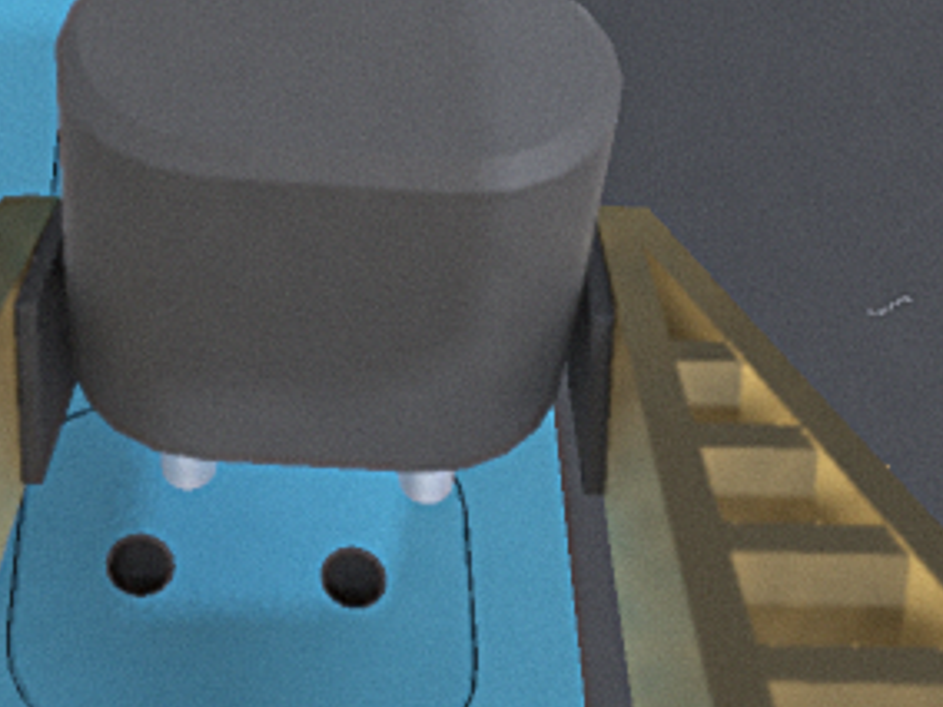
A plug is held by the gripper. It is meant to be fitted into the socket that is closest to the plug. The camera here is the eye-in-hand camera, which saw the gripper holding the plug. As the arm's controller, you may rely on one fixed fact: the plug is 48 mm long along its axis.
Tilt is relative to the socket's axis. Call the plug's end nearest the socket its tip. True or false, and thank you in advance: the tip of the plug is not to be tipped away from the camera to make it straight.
False
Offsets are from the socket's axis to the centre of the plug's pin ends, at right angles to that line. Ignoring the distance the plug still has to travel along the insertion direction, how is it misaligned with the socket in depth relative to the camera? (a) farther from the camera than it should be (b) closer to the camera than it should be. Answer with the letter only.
b
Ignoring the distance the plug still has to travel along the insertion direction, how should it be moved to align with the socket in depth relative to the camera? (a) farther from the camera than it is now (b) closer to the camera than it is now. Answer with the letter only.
a
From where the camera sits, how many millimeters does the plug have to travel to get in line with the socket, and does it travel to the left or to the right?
2.4 mm, to the left
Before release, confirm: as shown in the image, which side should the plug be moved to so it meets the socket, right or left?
Left
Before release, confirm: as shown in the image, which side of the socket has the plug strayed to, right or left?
Right
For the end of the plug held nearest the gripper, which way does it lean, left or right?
left
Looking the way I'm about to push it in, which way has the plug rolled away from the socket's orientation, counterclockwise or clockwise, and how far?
Clockwise, 4°.
